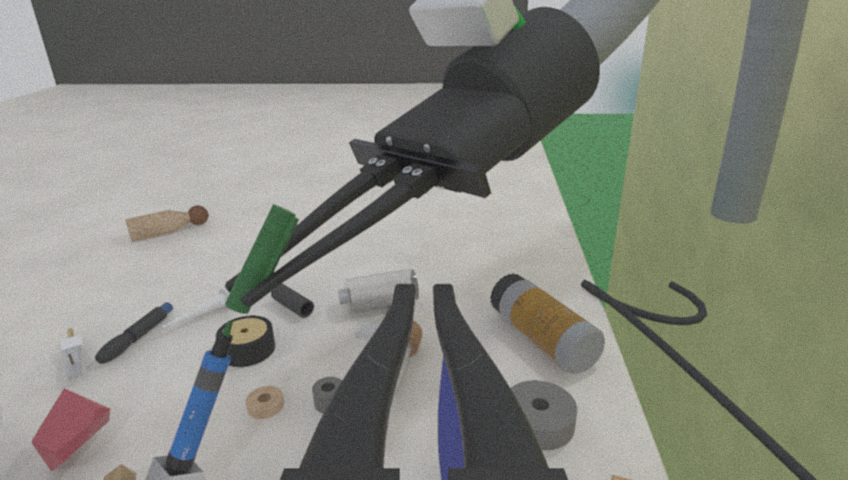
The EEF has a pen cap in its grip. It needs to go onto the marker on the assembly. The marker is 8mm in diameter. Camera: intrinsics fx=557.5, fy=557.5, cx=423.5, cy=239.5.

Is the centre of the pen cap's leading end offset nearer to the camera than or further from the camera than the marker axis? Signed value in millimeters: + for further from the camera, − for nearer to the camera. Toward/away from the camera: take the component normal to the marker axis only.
1.5
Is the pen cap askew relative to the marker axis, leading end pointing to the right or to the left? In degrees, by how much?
left, 5.6°
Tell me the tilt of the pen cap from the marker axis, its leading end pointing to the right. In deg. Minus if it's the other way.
-5.6
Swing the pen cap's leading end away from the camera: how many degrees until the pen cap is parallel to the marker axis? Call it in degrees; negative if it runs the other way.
-2.1
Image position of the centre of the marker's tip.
[230, 321]
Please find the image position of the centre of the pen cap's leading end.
[236, 308]
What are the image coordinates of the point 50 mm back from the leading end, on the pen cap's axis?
[281, 216]
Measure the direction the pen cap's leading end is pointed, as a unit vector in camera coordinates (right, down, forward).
[-0.44, 0.90, 0.03]
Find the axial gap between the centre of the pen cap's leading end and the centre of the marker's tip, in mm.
6.5 mm
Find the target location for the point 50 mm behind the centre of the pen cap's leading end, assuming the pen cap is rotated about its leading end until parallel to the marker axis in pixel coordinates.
[271, 212]
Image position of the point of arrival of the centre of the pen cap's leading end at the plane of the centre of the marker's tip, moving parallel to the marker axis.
[232, 321]
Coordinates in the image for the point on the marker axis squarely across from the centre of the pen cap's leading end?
[235, 308]
